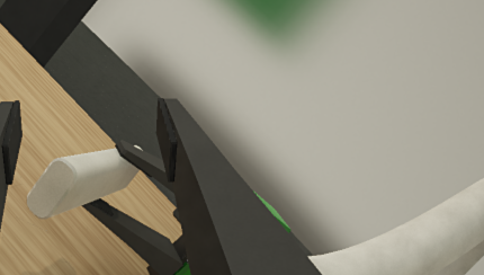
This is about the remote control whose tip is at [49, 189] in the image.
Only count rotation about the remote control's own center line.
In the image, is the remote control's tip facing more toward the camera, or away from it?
Toward
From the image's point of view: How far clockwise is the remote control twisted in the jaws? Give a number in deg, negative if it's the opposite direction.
-6
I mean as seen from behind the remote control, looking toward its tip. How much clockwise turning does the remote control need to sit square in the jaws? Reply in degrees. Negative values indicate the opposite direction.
-6
